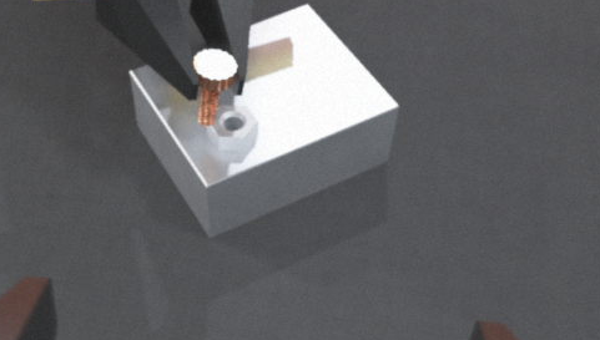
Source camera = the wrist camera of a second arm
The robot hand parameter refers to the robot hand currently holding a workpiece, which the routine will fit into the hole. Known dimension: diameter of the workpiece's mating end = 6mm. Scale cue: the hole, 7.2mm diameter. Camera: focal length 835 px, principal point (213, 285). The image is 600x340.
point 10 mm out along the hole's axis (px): (232, 100)
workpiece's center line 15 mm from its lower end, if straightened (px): (204, 89)
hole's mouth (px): (232, 121)
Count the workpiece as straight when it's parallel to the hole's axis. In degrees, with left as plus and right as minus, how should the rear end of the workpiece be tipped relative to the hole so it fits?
+9°
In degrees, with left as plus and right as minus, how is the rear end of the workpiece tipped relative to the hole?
-9°
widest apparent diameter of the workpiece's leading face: 16 px
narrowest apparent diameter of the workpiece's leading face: 12 px
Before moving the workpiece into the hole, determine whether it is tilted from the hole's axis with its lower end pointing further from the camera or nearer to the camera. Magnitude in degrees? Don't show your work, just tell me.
nearer, 1°
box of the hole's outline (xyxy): [222, 113, 242, 128]
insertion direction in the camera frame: [0.03, 0.54, 0.84]
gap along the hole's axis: 3.6 mm
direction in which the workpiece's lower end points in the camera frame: [-0.12, 0.56, 0.82]
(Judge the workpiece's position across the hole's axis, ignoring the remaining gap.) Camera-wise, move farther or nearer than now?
Farther
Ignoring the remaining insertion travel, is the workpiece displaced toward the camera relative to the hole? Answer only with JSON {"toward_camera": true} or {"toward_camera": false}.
{"toward_camera": true}
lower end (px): (206, 120)
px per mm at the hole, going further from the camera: 2.0
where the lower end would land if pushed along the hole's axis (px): (206, 128)
